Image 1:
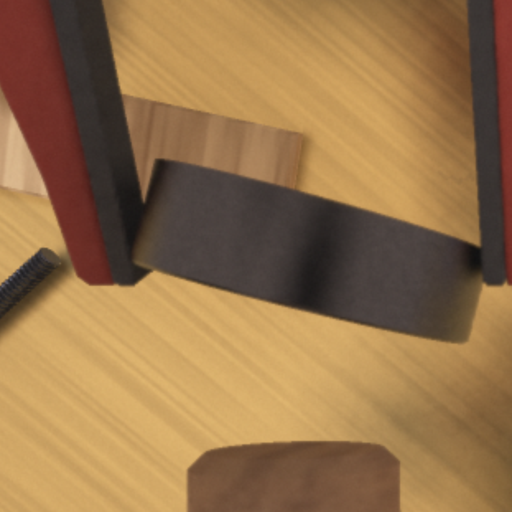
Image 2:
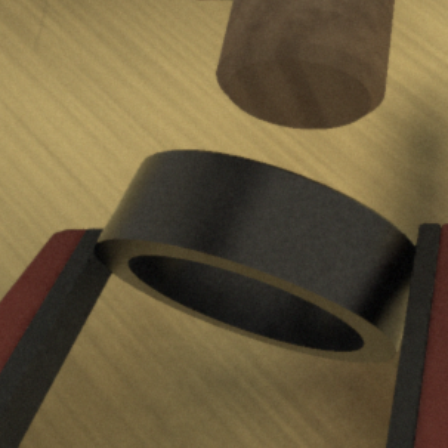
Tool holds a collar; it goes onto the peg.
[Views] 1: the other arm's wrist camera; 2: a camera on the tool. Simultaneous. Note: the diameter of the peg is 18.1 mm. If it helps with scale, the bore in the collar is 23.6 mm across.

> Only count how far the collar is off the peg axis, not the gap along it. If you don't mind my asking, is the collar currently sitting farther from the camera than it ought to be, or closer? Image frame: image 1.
farther
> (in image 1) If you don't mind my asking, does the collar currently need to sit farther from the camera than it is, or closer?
closer
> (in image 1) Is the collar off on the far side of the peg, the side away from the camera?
Yes
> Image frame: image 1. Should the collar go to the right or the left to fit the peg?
It should go to the left.
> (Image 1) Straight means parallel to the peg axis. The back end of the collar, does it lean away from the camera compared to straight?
No
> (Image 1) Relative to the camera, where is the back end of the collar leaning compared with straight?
Toward the camera
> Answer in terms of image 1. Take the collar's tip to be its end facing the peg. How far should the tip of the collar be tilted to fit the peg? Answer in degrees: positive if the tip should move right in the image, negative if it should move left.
+14°
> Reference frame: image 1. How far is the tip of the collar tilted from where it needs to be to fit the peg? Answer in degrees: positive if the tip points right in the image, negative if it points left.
-14°
